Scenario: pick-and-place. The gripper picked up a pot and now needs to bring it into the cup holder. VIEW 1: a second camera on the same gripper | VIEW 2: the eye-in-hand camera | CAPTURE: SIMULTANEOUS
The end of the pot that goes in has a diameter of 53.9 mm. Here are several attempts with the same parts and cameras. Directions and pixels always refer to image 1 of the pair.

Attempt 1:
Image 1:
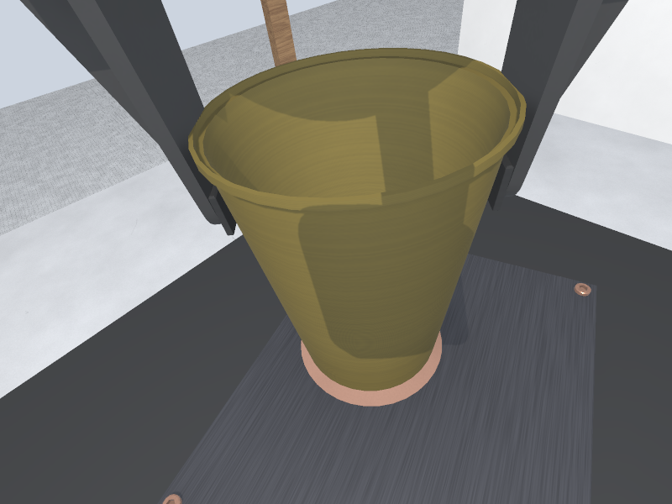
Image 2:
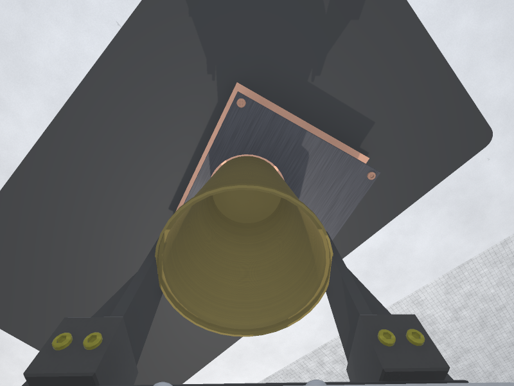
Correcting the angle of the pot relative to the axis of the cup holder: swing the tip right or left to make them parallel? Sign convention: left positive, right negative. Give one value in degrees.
0.0

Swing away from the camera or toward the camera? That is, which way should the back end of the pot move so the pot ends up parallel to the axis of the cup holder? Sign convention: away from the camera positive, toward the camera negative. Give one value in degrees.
0.0
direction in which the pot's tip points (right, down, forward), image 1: [0.11, 0.70, 0.71]
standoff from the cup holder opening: 0.2 cm

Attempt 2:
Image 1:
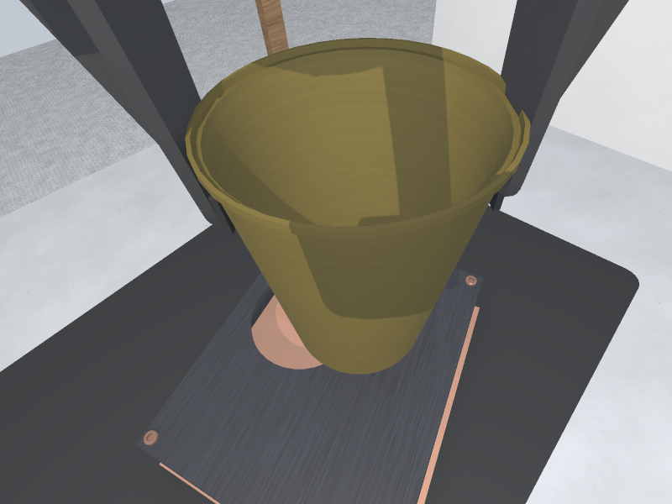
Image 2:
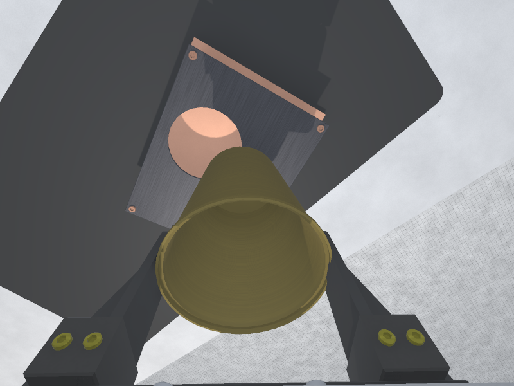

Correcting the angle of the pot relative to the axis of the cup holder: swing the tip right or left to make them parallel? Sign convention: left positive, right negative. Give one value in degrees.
-1.6

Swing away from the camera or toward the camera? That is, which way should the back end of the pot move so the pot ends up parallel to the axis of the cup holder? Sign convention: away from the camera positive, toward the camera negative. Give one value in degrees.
+1.2
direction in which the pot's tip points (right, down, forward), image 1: [0.06, 0.62, 0.79]
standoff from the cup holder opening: 3.2 cm
